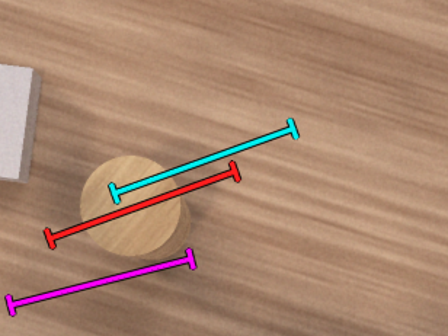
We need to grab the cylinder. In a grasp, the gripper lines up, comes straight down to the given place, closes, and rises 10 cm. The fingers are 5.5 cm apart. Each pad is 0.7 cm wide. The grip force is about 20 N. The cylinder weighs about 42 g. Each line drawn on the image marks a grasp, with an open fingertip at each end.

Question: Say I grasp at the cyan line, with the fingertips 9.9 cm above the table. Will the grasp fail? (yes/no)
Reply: yes
